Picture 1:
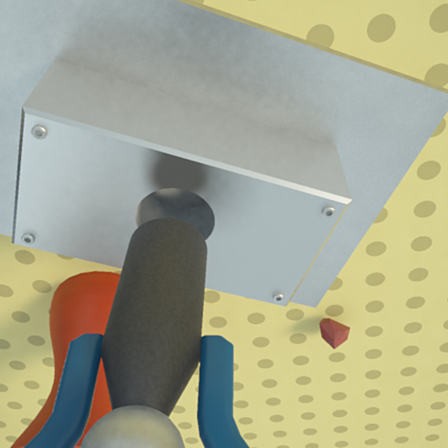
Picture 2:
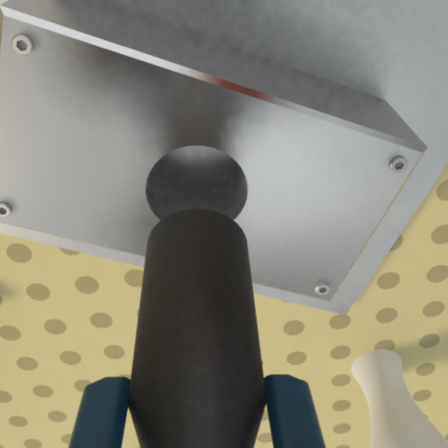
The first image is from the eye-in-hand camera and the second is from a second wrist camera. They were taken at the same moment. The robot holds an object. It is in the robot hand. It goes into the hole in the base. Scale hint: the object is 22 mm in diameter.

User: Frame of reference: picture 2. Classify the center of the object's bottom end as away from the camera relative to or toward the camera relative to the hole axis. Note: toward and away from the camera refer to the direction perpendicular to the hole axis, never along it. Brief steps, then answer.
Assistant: Picture 2: leading end at (197, 247), hole at (197, 192)
Picture 1: leading end at (168, 248), hole at (175, 220)
Let g be the gap along the axis, d the offset away from picture 2's camera, and s the offset to the right in picture 2
s ≈ 0.1 mm
In picture 2 it looks 12.1 mm out along the axis: 0.51 g + 0.86 d = 12.1
In picture 1 it looks 8.2 mm out along the axis: 0.64 g - 0.75 d + 0.13 s = 8.2
Solving: g = 17.3 mm, d = 3.8 mm
=> Away
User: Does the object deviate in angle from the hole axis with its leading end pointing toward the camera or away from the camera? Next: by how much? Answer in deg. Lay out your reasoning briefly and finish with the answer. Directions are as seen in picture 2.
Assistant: Leading end at (197, 247)
30 mm back along its center line: (197, 363)
If it were straight, that would be at (197, 354)
The difference has a component of 8.8 px away from the camera
At about 3.94 px/mm, that's 8.8 / 3.94 = 2.2 mm
Its rear end leans asin(2.2 / 30) = 4° that way, so its leading end points toward the camera
=> Toward, 4°
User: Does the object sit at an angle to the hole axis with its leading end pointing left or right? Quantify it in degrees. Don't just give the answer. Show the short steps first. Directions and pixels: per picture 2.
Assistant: Leading end at (197, 247)
30 mm back along its center line: (197, 363)
If it were straight, that would be at (197, 354)
The difference has a component of 0.0 px left
At about 5.88 px/mm, that's 0.0 / 5.88 = 0.0 mm
Its rear end leans asin(0.0 / 30) = 0° that way
=> 0°
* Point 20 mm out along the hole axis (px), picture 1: (168, 265)
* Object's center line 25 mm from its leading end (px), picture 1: (157, 313)
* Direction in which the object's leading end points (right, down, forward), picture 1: [0.01, -0.58, 0.82]
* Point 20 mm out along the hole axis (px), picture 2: (197, 240)
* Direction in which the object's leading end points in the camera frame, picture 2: [-0.03, -0.62, 0.78]
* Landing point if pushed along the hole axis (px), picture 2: (197, 205)
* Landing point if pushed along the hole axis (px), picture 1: (174, 210)
